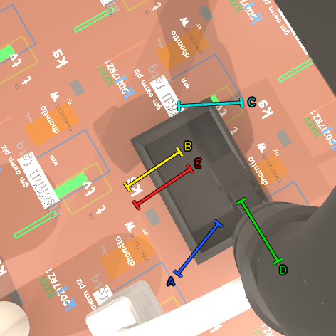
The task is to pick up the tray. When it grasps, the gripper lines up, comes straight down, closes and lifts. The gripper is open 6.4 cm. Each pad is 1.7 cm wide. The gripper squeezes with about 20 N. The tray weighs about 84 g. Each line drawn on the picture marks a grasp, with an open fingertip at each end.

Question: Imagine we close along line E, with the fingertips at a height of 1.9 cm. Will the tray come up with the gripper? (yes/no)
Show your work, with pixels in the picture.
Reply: Open fingertips: (136, 205) and (190, 169)
Way in: clear.
The fingers overlap it by 1.7 cm from their tips.
Width at the pads: 0.4 cm
Once gripped, the pads press on it head-on.
Weight: about 84 g
Center of mass: (205, 180), 4.4 cm horizontally from the middle of where it's gripped
The pads can hold that.
Answer: yes
